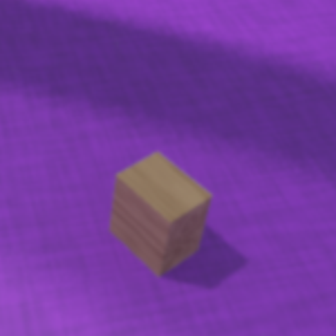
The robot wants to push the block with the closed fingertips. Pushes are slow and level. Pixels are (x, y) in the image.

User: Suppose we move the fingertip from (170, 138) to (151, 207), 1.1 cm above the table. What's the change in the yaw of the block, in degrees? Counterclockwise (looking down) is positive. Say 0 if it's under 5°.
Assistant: 28
